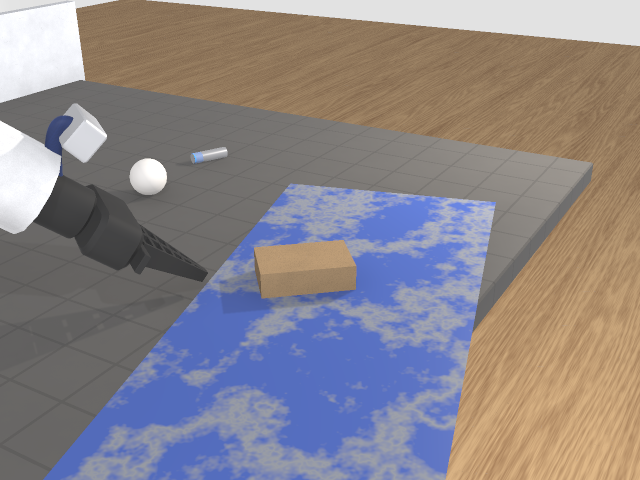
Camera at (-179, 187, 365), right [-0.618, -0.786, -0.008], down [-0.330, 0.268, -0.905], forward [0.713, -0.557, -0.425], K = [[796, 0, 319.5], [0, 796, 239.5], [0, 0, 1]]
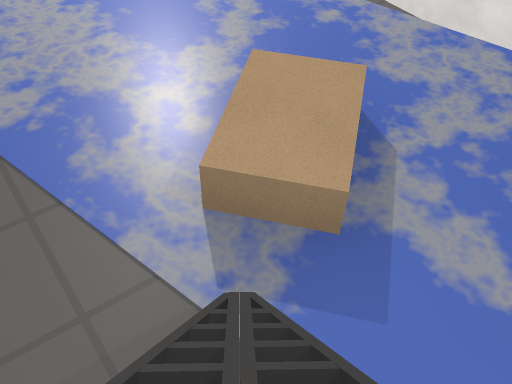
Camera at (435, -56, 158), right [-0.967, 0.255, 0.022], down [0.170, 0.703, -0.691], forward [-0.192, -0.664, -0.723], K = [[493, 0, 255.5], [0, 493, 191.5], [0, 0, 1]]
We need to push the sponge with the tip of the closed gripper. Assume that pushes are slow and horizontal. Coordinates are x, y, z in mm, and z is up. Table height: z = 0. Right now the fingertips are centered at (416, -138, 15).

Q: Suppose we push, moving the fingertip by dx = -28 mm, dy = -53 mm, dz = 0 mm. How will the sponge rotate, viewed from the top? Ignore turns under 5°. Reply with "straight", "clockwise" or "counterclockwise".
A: straight

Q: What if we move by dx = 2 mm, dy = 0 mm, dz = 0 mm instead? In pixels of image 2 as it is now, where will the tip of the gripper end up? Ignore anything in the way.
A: (233, 309)

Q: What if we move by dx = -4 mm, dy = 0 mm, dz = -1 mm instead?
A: (251, 306)

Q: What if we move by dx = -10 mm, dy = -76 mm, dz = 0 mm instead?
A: (222, 152)
